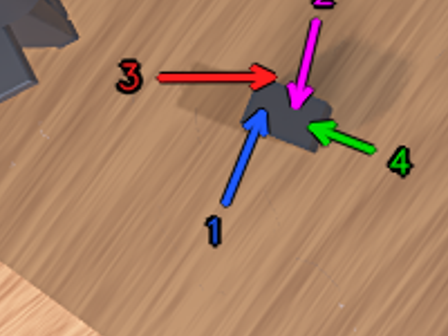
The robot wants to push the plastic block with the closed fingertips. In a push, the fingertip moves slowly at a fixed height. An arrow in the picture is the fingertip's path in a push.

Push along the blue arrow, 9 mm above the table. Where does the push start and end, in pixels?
From (225, 202) to (262, 112)

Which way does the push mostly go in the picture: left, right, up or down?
up

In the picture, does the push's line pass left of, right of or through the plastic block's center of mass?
Left of it

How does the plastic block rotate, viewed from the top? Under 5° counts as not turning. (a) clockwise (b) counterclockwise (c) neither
a
